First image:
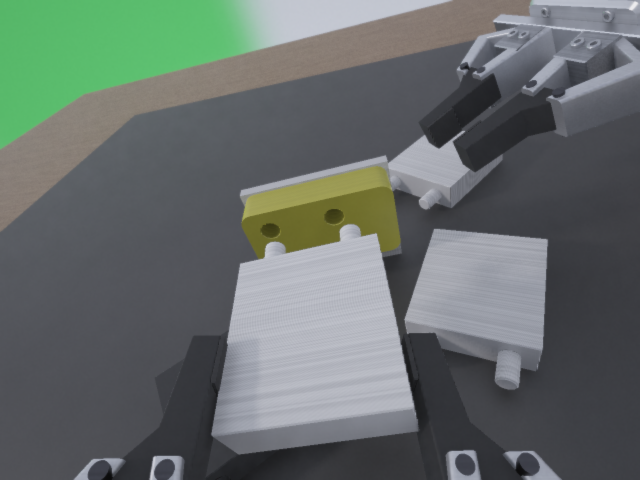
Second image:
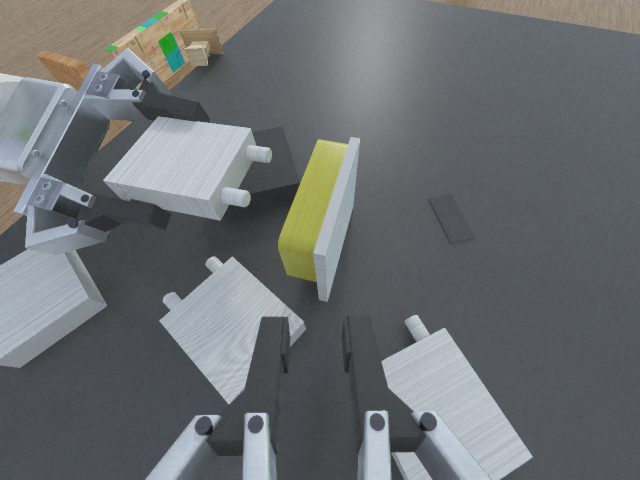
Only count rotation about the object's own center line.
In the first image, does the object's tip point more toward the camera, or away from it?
away

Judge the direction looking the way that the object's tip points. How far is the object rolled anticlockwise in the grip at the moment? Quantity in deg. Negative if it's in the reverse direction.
16

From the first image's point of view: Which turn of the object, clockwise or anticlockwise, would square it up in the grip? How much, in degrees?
16° clockwise

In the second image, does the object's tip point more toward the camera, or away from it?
toward
